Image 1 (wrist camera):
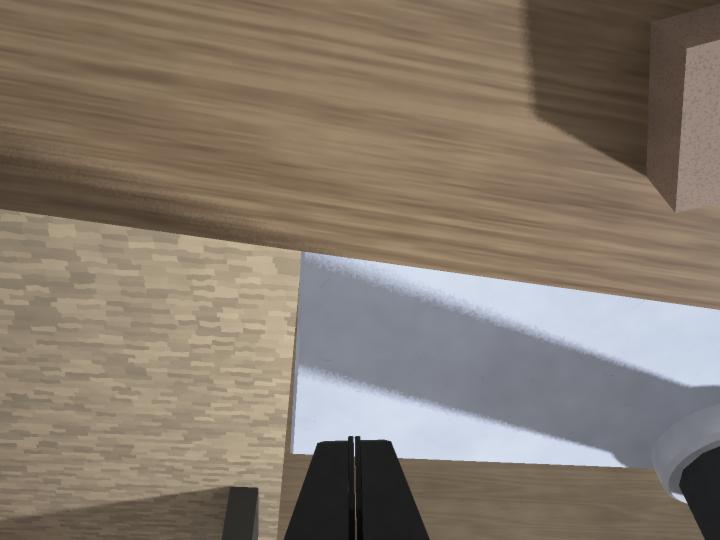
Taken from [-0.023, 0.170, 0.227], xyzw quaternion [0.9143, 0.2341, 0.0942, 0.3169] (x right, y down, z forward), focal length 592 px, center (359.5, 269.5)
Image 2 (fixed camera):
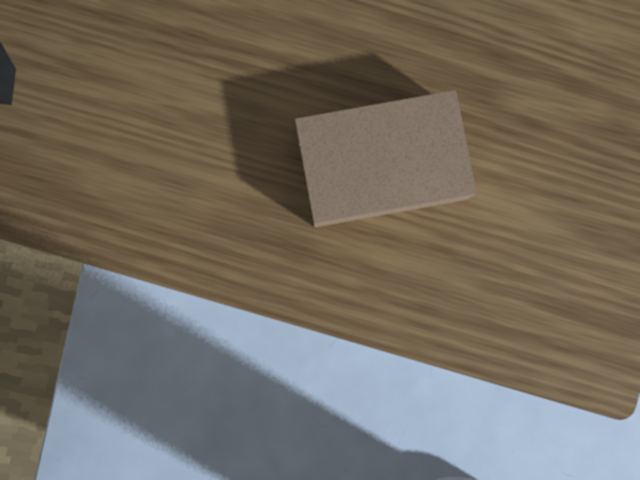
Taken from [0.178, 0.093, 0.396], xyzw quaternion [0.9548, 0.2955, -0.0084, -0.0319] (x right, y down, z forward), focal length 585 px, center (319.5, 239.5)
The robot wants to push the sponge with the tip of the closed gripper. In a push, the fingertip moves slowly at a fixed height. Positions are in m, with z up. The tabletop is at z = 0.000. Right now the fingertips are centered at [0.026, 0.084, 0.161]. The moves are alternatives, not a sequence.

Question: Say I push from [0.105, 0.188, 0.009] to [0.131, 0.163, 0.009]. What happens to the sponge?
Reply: It slides, and turns counterclockwise by about 20° (seen from above).

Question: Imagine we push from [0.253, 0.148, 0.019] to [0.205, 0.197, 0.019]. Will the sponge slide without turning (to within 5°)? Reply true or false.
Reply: false

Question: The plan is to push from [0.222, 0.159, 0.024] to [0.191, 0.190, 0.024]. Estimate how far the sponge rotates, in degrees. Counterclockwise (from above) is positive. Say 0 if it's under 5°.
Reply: 21

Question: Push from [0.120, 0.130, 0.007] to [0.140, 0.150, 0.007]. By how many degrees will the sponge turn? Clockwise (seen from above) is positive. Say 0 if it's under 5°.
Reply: 0
